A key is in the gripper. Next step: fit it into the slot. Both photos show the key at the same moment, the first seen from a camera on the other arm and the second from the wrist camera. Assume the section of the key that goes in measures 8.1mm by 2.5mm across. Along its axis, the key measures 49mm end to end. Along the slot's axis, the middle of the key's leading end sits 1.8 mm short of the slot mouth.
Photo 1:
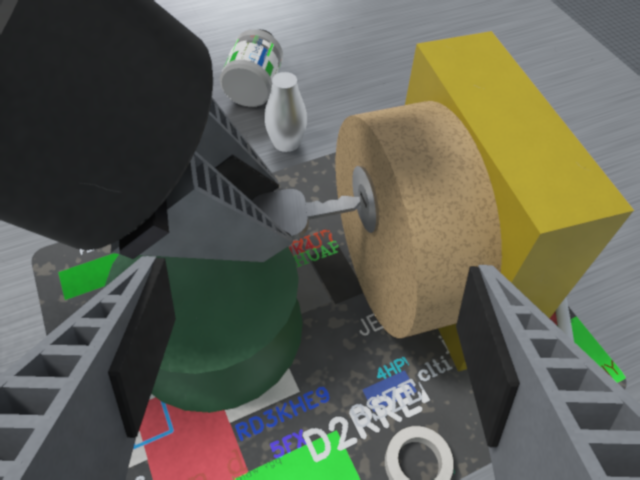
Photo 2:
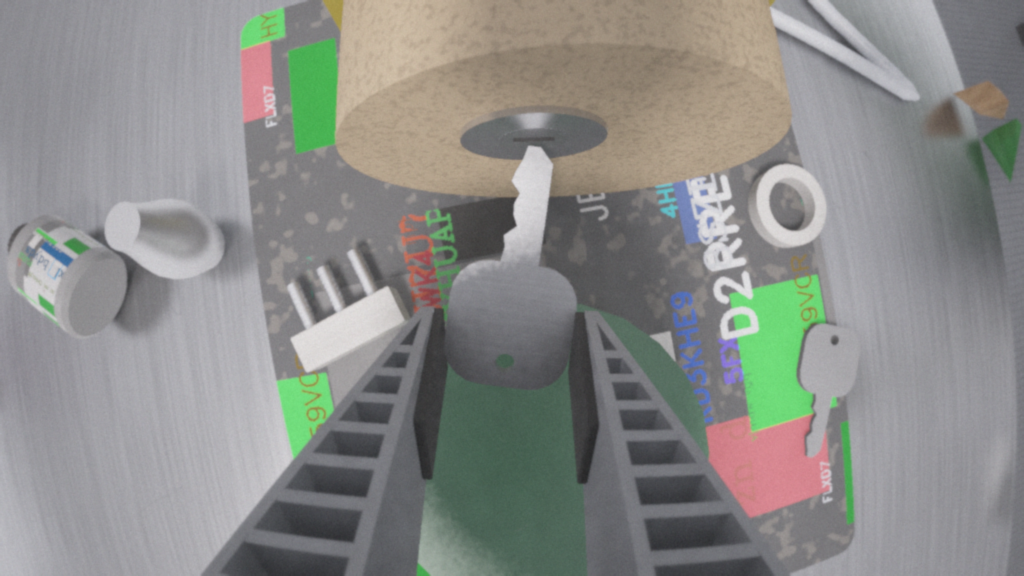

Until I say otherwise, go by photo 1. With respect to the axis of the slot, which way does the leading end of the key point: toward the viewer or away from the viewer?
Toward
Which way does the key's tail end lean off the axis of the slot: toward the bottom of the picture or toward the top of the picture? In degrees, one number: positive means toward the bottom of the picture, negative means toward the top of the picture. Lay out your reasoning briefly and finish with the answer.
Leading end at [359, 200]
30 mm back along its center line: [292, 213]
If it were straight, that would be at [293, 215]
The difference has a component of 2.0 px toward the top of the picture
At about 2.31 px/mm, that's 2.0 / 2.31 = 0.9 mm
Its tail end leans asin(0.9 / 30) = 2° that way, so its leading end points toward the bottom of the picture
=> -2
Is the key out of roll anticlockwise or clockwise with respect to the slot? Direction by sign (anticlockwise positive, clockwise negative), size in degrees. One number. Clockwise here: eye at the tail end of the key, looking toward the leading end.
0
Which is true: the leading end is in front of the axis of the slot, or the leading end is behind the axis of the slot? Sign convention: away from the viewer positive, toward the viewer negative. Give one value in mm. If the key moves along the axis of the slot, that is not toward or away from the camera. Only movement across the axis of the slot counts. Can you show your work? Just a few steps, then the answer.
Photo 1: leading end at [359, 200], slot at [363, 199]
Photo 2: leading end at [534, 147], slot at [534, 139]
Let g be the gap along the axis, d the offset away from photo 1's camera, and s the offset downward in photo 1
s ≈ 0.0 mm
In photo 1 it looks 1.7 mm out along the axis: 0.96 g + 0.28 d = 1.7
In photo 2 it looks 0.0 mm across the axis (right is positive): -0.65 d + 0.76 s = 0.0
Solving: g = 1.8 mm, d = 0.0 mm
=> 0.0
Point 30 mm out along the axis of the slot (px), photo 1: [297, 214]
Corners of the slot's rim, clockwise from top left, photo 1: [360, 190], [367, 204], [366, 209], [360, 194]
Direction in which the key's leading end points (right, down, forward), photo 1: [0.98, -0.18, -0.07]
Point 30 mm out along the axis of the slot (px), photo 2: [541, 287]
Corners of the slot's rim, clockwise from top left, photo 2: [513, 137], [555, 136], [554, 140], [513, 142]
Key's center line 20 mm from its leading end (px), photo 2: [521, 245]
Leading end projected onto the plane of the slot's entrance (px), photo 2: [534, 139]
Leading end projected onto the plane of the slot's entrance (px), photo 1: [363, 199]
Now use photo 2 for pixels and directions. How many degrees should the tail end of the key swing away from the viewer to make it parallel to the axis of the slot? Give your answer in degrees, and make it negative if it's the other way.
-10
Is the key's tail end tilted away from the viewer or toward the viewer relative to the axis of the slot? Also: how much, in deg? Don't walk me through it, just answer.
Away, 10 degrees
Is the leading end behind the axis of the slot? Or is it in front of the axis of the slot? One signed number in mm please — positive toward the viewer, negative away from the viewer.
0.0
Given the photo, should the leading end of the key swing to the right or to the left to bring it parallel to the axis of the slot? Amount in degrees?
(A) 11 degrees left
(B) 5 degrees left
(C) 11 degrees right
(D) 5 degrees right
A
